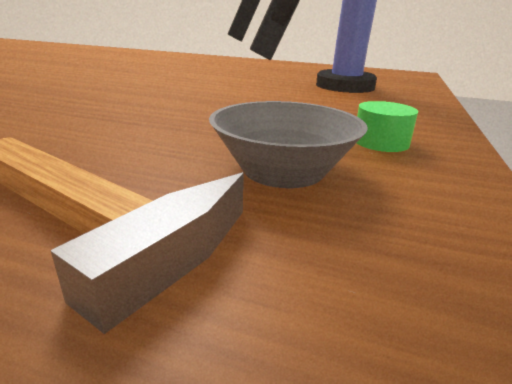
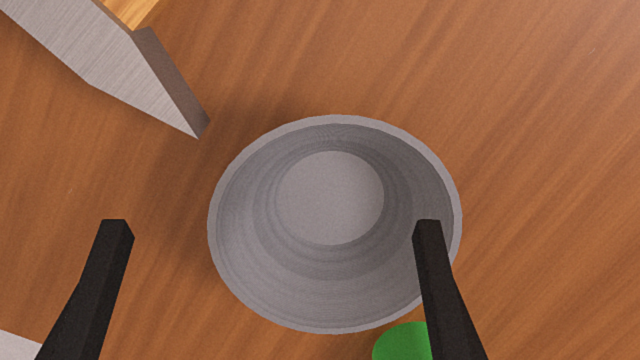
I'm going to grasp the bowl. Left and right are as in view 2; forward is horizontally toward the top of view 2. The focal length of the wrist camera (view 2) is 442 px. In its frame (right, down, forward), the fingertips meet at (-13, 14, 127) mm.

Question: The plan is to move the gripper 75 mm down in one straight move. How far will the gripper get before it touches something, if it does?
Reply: About 58 mm

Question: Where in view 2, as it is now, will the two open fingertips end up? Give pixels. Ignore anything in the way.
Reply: (193, 140) and (377, 141)

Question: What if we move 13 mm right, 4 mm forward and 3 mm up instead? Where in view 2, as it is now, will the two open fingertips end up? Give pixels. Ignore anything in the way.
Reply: (173, 221) and (465, 222)

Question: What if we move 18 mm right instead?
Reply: (193, 227) and (473, 227)
